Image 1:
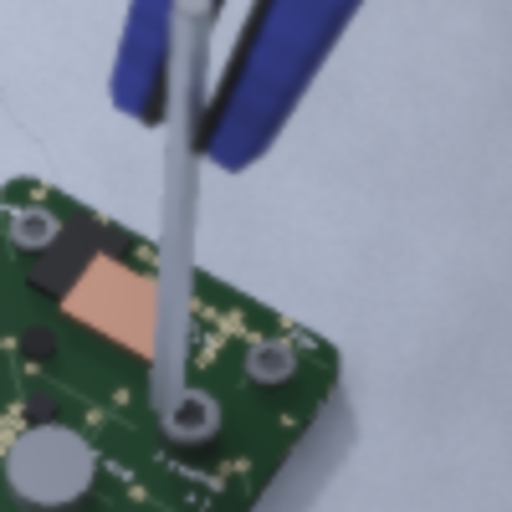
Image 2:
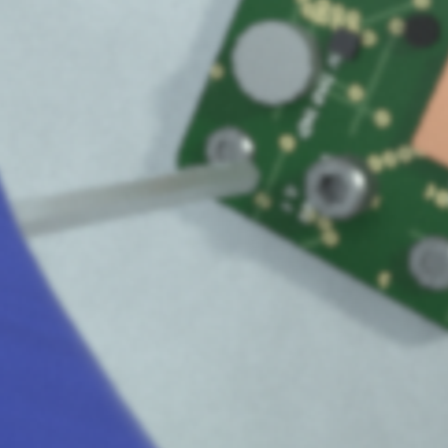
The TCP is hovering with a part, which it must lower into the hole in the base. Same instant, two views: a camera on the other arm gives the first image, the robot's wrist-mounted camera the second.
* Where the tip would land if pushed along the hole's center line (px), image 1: (161, 454)
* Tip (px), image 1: (166, 401)
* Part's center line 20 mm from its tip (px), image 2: (133, 197)
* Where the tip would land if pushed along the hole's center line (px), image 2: (287, 165)
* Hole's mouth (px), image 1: (189, 414)
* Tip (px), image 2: (244, 175)
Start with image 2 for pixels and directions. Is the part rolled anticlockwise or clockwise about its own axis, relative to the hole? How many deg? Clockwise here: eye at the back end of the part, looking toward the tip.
Hard to tell from this view: somewhere between 4° clockwise and 24° anticlockwise. A closer look or another angle would help.
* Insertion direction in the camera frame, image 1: [-0.01, 0.40, 0.92]
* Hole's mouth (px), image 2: (332, 188)
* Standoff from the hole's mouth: 10.1 mm
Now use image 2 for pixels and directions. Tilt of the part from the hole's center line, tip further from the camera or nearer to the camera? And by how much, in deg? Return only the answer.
2° nearer
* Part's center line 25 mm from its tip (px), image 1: (175, 261)
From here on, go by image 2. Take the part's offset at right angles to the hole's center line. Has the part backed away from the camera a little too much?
Yes
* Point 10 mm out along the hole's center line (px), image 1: (195, 360)
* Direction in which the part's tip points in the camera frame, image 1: [0.01, 0.37, 0.93]
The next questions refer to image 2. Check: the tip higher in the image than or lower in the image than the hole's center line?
Higher
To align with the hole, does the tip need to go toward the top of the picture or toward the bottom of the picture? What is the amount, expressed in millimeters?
3.2 mm down
